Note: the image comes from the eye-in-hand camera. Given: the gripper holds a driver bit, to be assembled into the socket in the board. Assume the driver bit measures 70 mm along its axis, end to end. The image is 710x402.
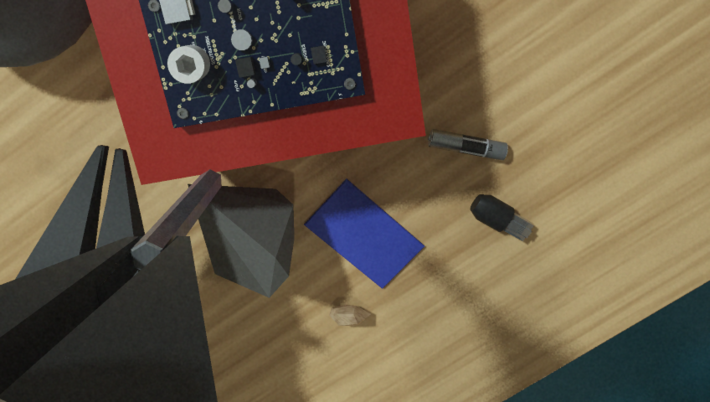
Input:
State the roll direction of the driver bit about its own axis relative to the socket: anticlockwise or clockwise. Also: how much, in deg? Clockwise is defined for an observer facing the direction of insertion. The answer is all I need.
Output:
clockwise, 9°
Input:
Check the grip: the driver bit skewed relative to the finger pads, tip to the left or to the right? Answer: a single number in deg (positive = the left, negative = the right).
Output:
+4
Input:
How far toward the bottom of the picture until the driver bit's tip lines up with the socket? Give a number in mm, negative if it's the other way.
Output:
-33.4
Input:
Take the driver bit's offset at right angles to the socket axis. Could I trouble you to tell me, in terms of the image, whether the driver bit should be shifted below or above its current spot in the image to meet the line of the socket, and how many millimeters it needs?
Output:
Above, 33.4 mm
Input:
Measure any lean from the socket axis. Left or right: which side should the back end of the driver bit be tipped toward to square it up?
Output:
Left
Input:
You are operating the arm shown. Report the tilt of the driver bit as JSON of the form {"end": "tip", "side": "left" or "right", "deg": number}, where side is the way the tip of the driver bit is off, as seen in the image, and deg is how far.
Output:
{"end": "tip", "side": "left", "deg": 2}
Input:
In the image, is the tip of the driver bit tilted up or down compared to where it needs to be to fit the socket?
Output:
down
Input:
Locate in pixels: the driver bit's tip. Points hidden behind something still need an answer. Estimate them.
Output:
(211, 180)
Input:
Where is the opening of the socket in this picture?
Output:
(185, 65)
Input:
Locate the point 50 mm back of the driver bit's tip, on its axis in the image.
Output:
(172, 228)
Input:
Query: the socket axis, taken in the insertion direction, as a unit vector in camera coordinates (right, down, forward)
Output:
[-0.03, -0.30, 0.95]
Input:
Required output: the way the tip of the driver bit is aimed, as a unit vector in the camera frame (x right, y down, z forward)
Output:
[-0.06, -0.26, 0.96]
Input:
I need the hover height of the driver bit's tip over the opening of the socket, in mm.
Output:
41.5 mm
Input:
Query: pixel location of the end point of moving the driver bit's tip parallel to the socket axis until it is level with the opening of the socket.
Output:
(234, 150)
